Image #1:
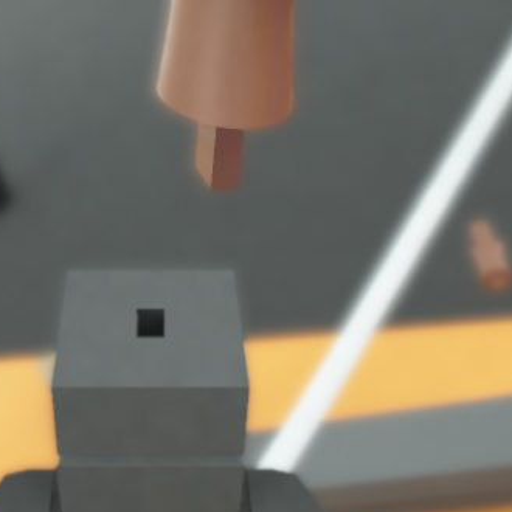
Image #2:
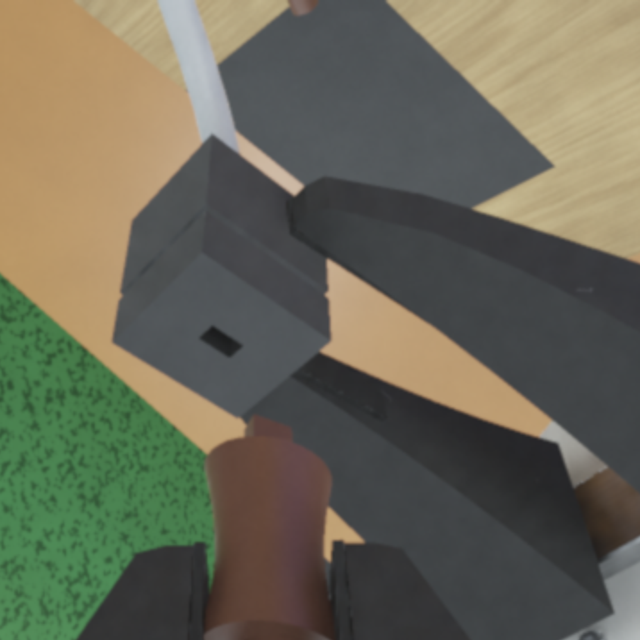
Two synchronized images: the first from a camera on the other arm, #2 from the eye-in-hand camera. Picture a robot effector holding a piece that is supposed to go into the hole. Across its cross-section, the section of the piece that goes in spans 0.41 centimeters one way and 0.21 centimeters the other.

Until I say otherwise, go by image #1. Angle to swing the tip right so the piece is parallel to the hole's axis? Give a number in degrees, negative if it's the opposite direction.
+2
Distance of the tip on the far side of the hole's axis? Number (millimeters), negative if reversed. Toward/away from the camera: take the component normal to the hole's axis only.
-2.3
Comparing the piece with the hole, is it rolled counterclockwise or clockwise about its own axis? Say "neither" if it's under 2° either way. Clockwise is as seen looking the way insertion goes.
counterclockwise
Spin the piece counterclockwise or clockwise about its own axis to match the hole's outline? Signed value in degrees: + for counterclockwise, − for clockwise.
-14
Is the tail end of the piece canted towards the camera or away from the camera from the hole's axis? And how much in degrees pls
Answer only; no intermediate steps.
1° away
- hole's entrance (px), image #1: [150, 322]
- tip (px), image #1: [215, 178]
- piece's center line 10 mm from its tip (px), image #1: [228, 40]
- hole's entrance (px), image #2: [221, 341]
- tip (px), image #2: [267, 427]
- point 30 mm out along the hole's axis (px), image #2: [208, 569]
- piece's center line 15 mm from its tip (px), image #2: [269, 548]
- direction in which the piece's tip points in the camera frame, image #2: [0.00, -0.69, 0.72]
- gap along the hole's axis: 14.7 mm
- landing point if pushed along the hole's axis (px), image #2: [268, 327]
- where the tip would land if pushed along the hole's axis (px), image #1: [208, 339]
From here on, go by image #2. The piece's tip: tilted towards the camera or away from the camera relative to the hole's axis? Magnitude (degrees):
2° away
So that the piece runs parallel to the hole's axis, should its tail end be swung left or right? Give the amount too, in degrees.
1° left
